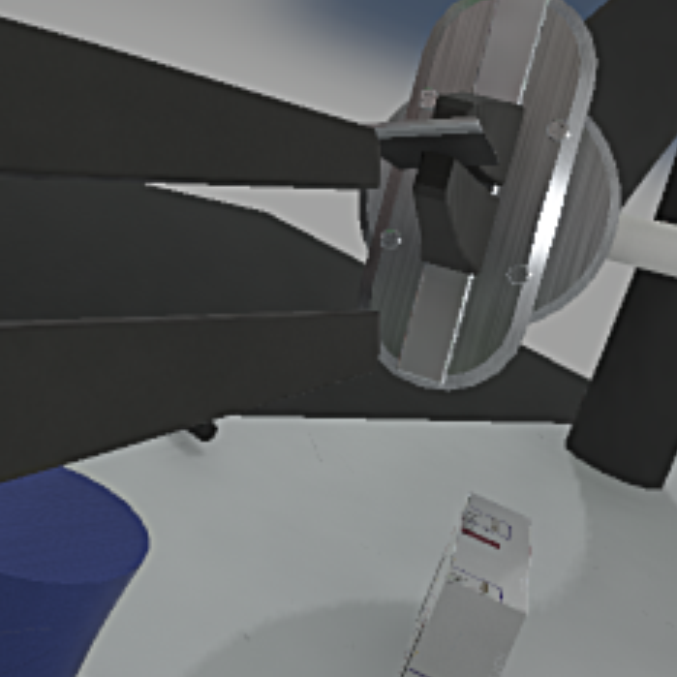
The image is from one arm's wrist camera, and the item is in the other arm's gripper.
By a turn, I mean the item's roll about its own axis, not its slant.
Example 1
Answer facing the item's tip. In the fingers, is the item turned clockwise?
no
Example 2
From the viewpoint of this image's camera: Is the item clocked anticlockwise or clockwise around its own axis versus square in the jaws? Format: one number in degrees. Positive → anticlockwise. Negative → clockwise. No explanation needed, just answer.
+17
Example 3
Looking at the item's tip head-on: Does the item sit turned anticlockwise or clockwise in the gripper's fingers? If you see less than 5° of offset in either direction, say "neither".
anticlockwise
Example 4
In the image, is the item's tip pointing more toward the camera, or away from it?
toward
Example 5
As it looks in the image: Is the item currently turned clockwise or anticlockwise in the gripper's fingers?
anticlockwise
